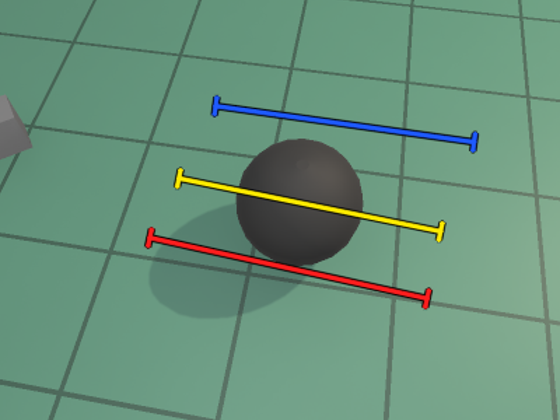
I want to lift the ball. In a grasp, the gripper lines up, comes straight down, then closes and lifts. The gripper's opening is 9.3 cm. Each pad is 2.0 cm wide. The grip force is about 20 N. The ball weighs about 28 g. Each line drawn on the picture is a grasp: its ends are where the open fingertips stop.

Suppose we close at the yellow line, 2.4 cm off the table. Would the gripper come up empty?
No
